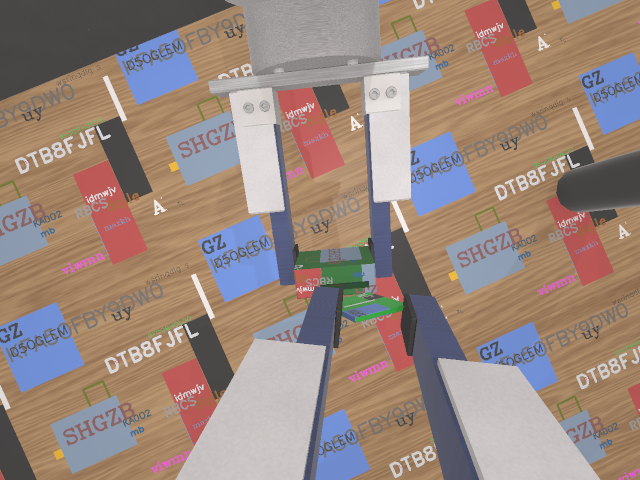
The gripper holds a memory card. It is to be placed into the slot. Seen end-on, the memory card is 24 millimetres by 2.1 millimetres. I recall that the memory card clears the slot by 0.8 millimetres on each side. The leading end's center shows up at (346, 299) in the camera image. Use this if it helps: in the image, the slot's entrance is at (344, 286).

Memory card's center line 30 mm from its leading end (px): (380, 312)
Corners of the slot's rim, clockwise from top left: (319, 284), (368, 280), (369, 287), (320, 291)
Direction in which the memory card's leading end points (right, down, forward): [-0.36, -0.01, 0.93]
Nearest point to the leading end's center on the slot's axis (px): (346, 300)
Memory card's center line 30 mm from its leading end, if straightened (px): (350, 332)
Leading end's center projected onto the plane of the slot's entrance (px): (345, 285)
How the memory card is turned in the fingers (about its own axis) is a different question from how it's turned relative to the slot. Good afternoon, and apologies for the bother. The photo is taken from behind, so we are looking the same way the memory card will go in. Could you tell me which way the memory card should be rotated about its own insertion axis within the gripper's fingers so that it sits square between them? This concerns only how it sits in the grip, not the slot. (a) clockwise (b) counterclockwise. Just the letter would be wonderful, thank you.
a
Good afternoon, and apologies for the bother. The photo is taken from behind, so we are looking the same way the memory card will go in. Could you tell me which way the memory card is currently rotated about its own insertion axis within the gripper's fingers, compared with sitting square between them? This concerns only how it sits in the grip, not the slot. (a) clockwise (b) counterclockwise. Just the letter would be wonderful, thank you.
b
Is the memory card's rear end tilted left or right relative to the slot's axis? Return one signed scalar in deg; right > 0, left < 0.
24
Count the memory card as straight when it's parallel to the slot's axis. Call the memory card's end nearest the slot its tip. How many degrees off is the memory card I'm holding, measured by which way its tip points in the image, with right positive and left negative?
-24°
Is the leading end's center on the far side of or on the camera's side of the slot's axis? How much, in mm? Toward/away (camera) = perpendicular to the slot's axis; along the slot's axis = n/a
0 mm
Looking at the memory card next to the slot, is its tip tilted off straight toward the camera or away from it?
Its tip is tilted off away from the camera.
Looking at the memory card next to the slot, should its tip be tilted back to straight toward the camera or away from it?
Its tip should be tilted back toward the camera.
